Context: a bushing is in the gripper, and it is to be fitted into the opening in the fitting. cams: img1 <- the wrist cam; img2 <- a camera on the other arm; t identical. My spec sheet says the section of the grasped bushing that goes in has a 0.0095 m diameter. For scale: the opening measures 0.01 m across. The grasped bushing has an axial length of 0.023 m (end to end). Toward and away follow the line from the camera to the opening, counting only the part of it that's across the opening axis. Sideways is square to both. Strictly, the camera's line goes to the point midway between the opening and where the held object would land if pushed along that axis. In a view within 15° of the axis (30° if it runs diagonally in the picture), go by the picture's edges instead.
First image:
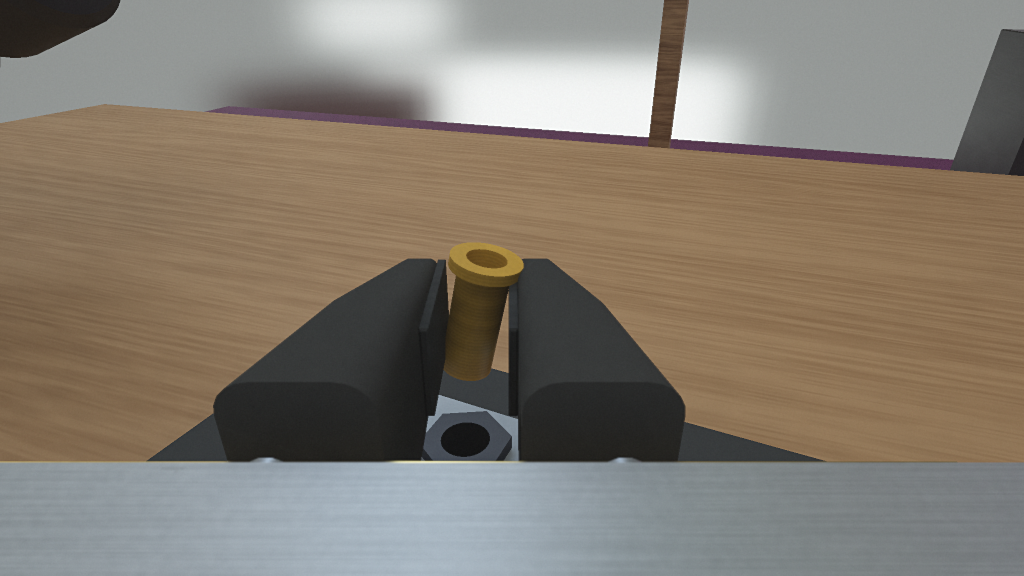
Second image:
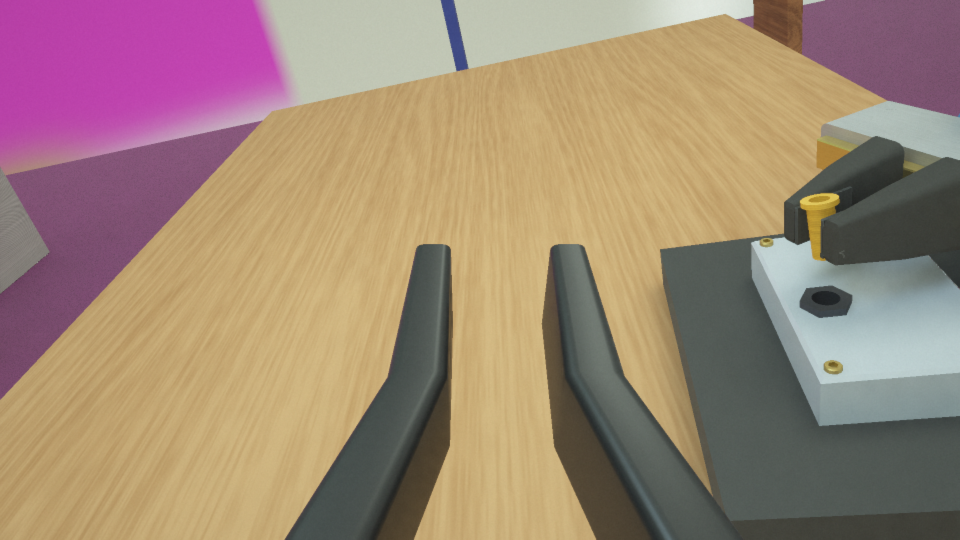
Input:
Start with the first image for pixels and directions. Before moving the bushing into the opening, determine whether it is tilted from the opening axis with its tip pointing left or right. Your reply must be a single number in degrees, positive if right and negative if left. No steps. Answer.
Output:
-11
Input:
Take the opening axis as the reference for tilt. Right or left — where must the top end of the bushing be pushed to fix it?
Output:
It must be pushed to the left.
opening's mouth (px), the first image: [465, 438]
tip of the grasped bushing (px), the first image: [466, 365]
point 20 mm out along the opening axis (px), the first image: [461, 357]
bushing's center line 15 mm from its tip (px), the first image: [479, 296]
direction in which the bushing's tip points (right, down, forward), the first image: [-0.19, 0.87, 0.45]
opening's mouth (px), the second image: [825, 298]
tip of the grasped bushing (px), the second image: [826, 255]
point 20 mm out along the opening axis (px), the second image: [827, 253]
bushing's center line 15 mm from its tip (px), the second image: [821, 218]
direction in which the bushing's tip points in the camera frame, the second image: [0.27, 0.92, 0.29]
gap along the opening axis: 18.5 mm
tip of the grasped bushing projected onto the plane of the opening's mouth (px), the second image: [824, 296]
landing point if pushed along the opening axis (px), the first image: [469, 439]
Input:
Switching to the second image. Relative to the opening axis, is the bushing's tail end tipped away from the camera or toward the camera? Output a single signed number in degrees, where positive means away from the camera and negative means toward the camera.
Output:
8
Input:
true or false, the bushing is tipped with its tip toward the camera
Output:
true
